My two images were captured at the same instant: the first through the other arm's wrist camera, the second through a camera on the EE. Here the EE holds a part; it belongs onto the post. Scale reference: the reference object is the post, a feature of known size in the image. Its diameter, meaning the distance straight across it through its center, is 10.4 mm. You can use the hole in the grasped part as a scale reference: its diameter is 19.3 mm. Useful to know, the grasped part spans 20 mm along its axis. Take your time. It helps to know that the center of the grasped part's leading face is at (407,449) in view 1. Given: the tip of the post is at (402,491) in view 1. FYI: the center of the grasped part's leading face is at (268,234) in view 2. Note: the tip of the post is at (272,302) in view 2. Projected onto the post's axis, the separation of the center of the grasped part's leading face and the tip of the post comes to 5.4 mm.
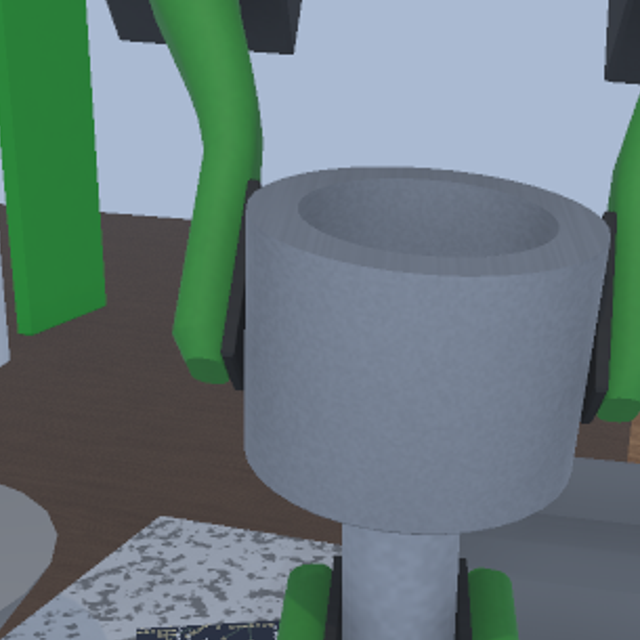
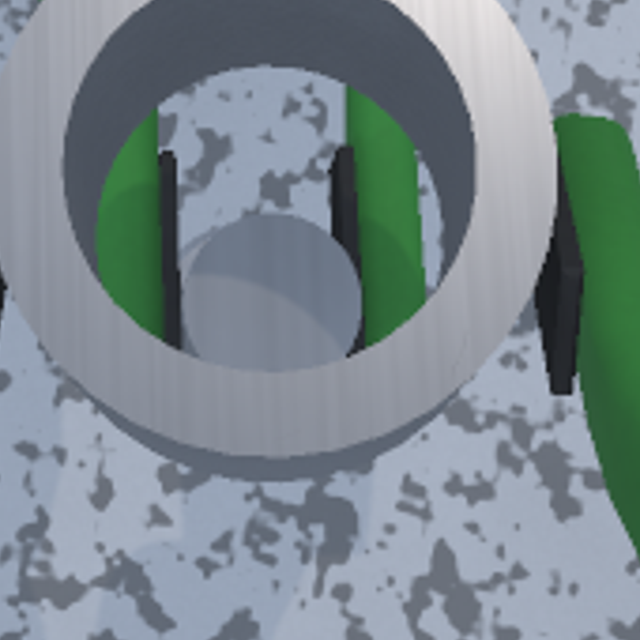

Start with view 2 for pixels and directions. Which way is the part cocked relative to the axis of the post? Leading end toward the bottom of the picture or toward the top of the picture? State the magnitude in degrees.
6 deg down
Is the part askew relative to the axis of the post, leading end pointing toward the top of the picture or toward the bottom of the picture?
down
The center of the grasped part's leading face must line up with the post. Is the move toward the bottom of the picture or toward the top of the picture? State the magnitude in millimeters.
3.5 mm down
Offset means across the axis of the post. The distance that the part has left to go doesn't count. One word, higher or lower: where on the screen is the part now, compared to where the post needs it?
higher
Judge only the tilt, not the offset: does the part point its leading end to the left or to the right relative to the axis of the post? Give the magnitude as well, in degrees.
3 deg right
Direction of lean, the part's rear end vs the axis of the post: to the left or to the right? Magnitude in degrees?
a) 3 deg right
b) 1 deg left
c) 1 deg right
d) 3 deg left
d
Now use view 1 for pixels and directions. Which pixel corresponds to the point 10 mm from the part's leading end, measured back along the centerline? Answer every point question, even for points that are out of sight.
(417,335)
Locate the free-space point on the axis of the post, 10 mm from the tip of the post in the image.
(405,381)
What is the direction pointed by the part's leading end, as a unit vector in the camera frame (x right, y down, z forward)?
[-0.07, 0.87, 0.49]
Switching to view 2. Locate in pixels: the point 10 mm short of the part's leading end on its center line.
(269,200)
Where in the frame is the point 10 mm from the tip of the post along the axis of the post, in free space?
(283,296)
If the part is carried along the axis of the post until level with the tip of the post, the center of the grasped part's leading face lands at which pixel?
(263,241)
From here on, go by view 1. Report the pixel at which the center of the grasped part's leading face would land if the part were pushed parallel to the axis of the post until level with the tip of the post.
(406,509)
